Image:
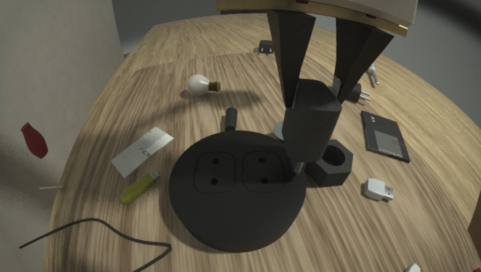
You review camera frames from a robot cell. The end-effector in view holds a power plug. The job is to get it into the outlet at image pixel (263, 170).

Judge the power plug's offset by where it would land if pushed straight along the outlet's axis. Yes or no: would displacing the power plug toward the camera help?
Yes

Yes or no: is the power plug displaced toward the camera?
No

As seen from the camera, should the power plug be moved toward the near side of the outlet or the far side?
near

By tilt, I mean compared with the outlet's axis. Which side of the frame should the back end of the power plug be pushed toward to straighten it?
Left

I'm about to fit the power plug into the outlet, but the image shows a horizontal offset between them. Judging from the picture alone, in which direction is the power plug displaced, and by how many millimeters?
Right, 21.8 mm.
